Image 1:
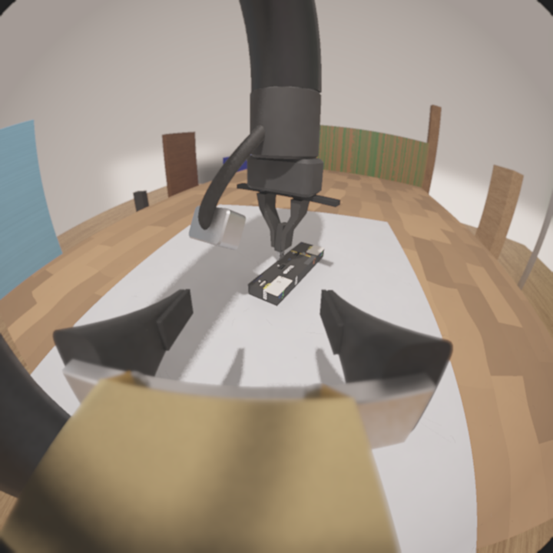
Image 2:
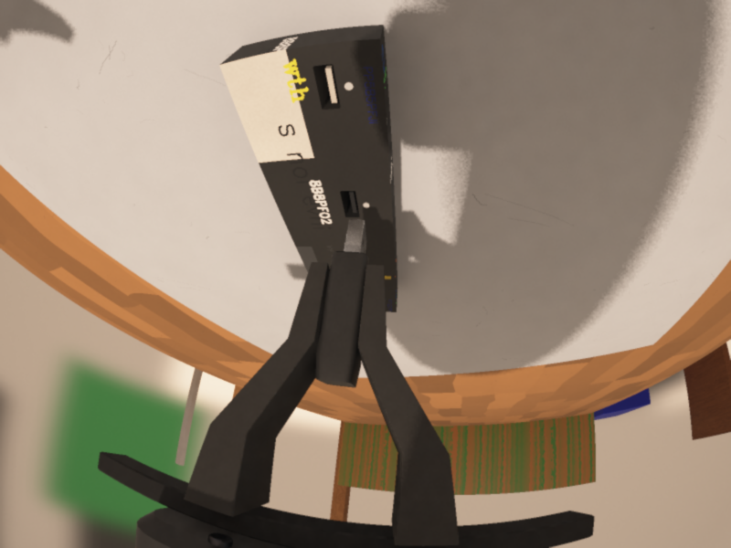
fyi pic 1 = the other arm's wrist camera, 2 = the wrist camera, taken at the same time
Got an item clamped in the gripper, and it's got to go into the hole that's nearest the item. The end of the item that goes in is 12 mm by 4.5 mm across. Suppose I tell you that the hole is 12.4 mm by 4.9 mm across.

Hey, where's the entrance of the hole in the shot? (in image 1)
[282, 266]

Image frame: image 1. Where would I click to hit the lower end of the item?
[279, 258]

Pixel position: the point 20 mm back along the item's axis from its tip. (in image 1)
[281, 243]

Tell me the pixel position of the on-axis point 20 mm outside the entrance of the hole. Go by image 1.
[282, 252]

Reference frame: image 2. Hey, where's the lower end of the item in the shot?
[358, 230]

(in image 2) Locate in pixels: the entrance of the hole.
[350, 204]

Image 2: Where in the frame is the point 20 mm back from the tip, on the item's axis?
[349, 292]

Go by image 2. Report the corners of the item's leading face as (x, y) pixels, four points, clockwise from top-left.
[348, 218], [364, 219], [366, 241], [352, 240]

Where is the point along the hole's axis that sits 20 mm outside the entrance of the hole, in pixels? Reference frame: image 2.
[341, 255]

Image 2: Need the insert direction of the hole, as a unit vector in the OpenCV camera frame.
[0.09, -0.85, 0.52]

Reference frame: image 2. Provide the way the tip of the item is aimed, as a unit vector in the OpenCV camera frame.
[0.11, -0.90, 0.42]

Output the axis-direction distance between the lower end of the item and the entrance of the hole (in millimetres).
11

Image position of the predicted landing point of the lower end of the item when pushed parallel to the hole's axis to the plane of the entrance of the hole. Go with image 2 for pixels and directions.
[361, 205]

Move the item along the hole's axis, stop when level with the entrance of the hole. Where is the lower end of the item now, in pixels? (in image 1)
[279, 265]

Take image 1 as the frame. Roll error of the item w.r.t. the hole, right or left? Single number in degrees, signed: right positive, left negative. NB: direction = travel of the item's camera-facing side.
-2.9

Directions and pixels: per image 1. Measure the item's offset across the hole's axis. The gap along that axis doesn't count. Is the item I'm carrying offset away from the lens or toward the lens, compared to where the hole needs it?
It's offset away from the lens.

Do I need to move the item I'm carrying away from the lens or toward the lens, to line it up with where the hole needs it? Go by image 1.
I need to move it toward the lens.

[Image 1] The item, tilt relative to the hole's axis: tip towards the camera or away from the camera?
Towards

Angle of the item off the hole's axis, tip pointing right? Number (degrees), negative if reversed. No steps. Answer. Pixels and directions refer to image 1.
-4.7

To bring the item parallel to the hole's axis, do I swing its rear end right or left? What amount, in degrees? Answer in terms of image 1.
4.7° left

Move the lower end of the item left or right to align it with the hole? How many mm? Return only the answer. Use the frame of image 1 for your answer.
3 mm right

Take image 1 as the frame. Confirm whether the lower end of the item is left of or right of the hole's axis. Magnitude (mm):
3 mm left
